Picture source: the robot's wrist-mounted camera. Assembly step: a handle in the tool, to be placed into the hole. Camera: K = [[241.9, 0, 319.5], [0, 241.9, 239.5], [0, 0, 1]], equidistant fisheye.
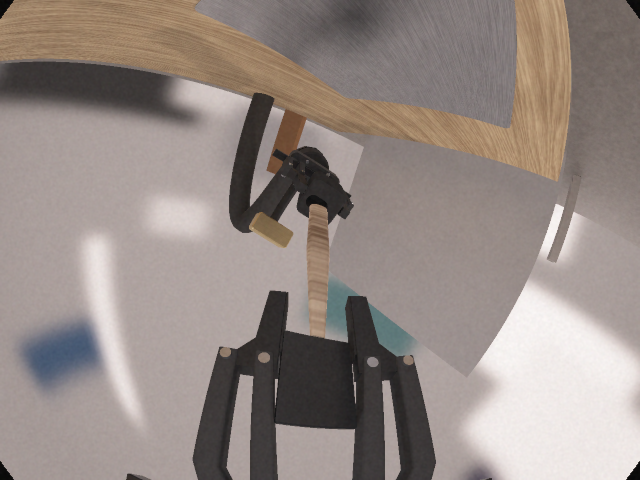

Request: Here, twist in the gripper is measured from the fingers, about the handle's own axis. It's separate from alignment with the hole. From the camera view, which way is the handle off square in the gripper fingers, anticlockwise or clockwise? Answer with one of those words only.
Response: clockwise
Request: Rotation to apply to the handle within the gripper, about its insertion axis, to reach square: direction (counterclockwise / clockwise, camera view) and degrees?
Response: counterclockwise, 15°
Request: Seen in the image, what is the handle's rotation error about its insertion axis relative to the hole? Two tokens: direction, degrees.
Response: anticlockwise 14
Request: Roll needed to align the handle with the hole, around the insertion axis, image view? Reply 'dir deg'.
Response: cw 14
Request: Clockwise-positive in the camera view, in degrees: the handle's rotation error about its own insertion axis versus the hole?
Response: -14°
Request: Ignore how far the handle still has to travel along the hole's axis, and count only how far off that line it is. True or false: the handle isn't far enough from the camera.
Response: True
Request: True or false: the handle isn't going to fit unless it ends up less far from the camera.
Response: False
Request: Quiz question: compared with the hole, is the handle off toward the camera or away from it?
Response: Toward it
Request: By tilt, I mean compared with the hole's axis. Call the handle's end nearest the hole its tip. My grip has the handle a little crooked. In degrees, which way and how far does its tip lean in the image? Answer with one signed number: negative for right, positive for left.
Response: -2°
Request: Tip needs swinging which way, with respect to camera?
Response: Away from the camera.
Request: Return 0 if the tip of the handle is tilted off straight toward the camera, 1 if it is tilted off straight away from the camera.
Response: 0
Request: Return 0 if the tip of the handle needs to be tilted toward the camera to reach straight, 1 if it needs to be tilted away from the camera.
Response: 1
